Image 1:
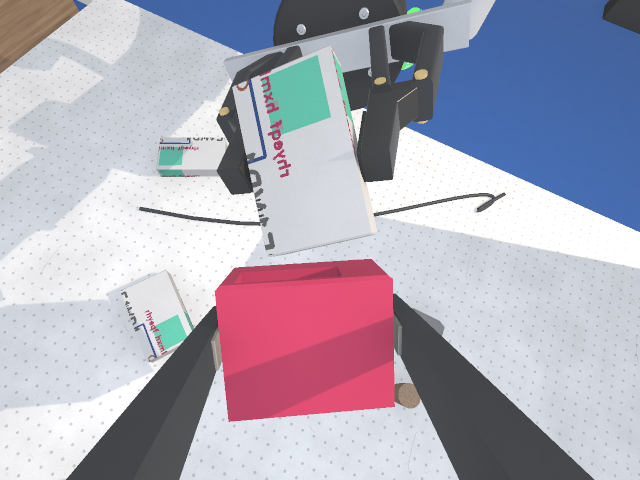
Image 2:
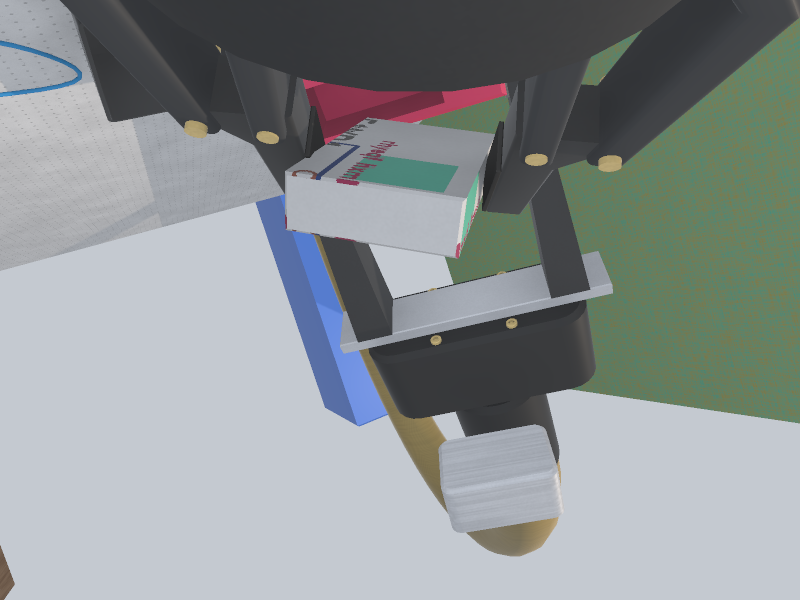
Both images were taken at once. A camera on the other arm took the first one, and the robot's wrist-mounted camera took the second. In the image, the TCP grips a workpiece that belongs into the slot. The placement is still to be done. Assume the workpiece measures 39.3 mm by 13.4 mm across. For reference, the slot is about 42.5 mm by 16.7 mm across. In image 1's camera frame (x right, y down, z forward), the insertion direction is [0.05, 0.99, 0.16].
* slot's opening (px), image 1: (289, 274)
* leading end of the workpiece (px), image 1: (322, 245)
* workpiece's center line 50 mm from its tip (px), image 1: (294, 114)
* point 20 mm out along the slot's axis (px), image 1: (285, 226)
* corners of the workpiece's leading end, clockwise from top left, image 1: (269, 257), (370, 234), (375, 234), (283, 254)
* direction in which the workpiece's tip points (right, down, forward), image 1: [0.21, 0.98, -0.04]
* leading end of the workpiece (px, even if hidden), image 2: (428, 147)
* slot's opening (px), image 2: (372, 96)
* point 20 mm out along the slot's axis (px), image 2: (368, 118)
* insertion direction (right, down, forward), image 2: [0.03, -0.58, 0.81]
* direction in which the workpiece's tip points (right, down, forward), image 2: [0.23, -0.44, 0.87]
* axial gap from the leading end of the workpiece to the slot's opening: 14.0 mm
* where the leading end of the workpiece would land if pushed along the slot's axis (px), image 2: (428, 131)
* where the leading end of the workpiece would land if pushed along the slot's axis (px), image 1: (324, 282)
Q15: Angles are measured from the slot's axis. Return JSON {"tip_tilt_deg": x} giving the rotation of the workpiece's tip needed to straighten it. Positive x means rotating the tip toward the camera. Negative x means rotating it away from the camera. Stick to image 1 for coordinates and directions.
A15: {"tip_tilt_deg": -12.0}
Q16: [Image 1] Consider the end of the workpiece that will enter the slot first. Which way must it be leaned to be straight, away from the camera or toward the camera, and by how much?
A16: Away from the camera, 12.0°
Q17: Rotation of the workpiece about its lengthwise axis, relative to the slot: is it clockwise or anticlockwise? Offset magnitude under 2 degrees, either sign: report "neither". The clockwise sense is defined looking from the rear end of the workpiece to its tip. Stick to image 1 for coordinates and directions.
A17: clockwise
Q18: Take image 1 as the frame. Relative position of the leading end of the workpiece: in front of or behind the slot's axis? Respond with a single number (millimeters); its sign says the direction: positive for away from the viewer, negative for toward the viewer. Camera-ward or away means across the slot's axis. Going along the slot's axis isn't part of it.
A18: -15.7
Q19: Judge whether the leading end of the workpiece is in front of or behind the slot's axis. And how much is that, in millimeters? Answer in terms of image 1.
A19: in front, 15.7 mm
